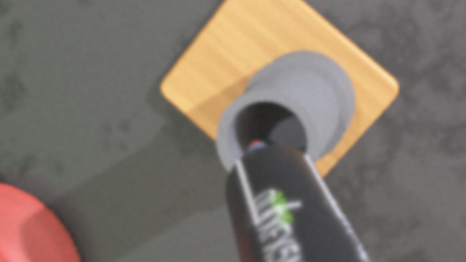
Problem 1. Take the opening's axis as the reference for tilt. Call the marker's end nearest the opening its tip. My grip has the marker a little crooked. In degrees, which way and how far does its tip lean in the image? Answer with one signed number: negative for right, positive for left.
20°
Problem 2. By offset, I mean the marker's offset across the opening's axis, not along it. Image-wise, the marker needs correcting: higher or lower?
Lower
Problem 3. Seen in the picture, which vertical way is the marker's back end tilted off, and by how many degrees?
Down, 3°
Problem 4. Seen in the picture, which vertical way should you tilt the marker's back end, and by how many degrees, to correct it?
Up, 3°
